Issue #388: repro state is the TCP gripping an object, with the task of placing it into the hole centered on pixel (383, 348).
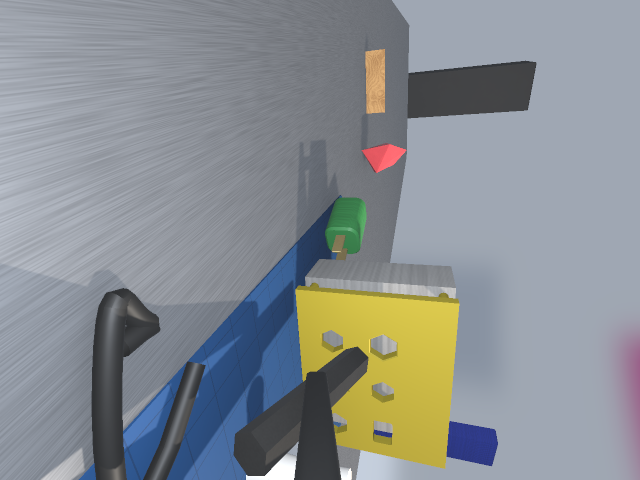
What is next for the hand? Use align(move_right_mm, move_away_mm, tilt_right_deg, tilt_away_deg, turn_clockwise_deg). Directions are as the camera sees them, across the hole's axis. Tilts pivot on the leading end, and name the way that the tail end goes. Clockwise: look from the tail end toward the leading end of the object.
align(11.6, -2.6, 17, 10, -4)
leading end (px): (356, 360)
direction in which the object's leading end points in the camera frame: [0.52, -0.06, 0.85]
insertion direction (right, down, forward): [0.28, -0.30, 0.91]
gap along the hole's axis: 12.1 mm
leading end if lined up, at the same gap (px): (380, 363)
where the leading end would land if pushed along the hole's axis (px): (360, 345)
